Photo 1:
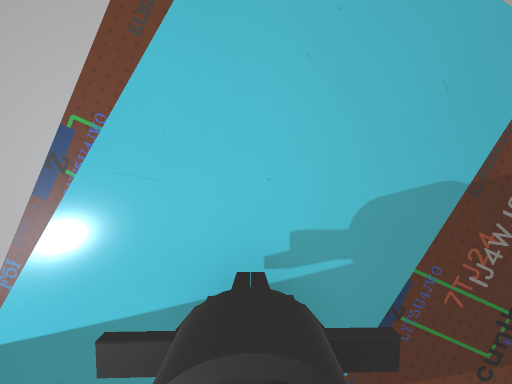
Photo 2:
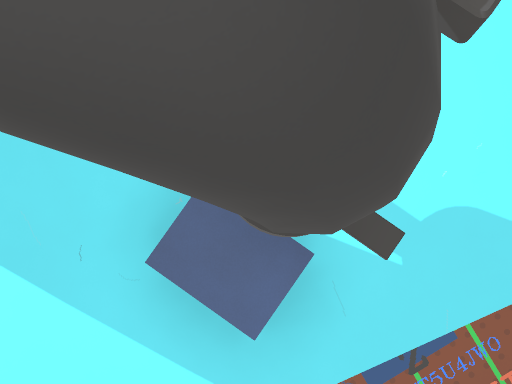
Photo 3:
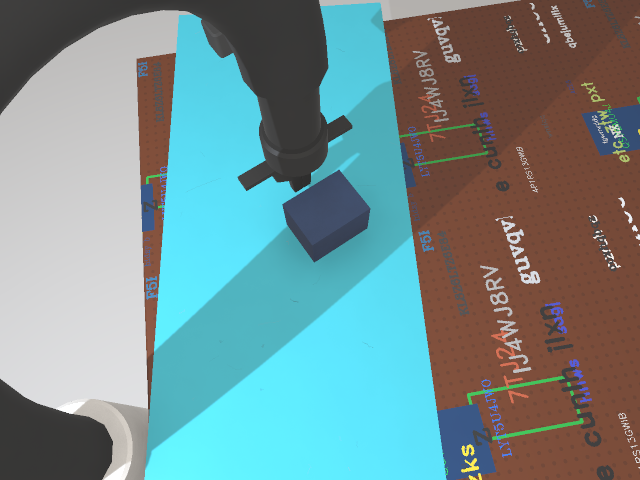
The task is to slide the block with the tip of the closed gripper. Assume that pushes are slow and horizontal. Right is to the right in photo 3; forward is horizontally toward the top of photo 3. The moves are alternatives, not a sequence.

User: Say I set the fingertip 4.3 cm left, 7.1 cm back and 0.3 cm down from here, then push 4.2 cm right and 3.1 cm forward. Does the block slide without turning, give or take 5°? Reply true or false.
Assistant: false

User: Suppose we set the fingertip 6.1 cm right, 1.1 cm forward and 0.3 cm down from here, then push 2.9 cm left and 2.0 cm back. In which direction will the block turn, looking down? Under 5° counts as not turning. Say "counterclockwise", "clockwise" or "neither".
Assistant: counterclockwise

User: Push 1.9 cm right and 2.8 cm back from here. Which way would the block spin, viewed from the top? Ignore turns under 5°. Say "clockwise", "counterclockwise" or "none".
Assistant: none
